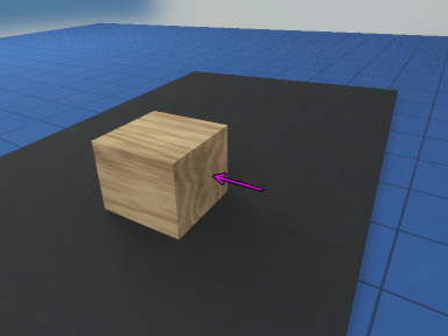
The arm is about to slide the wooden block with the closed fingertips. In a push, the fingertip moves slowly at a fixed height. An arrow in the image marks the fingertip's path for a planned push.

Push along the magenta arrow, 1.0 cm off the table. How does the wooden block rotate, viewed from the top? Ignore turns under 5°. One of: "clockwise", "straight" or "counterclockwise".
counterclockwise

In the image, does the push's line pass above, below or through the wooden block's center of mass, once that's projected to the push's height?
Above it

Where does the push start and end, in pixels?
From (261, 189) to (215, 176)
